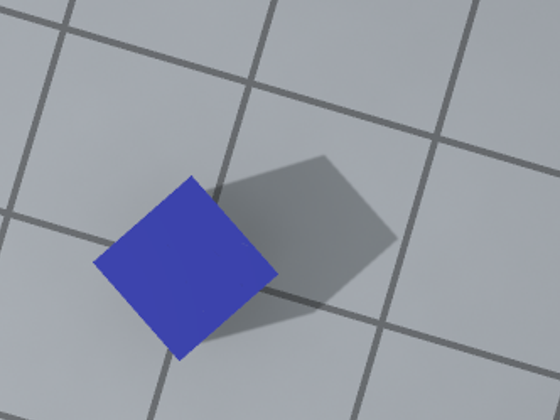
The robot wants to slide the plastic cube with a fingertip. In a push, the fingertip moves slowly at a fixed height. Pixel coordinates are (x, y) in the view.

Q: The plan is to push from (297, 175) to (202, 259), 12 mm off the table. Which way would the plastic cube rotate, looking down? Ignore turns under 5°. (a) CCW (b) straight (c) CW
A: b
